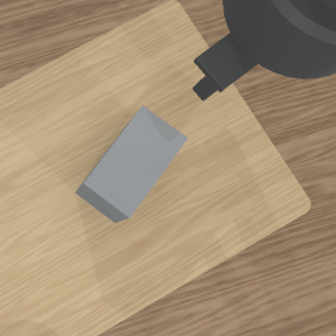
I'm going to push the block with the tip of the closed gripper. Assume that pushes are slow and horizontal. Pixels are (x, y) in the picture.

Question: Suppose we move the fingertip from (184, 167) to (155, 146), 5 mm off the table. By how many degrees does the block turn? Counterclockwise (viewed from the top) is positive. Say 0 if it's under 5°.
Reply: 22
